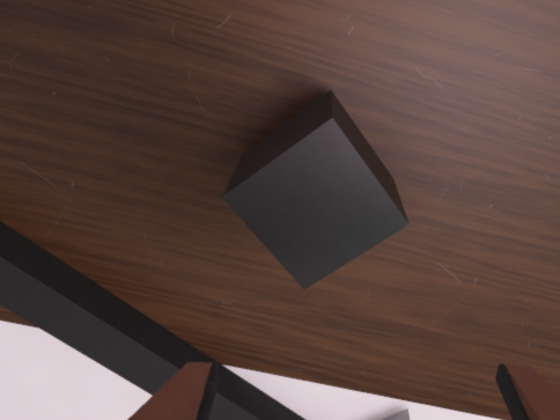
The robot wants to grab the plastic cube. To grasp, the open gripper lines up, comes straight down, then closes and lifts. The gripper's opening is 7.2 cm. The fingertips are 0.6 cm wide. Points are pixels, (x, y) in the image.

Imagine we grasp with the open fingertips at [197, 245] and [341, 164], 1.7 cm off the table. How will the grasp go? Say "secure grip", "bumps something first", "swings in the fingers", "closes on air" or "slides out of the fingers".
bumps something first
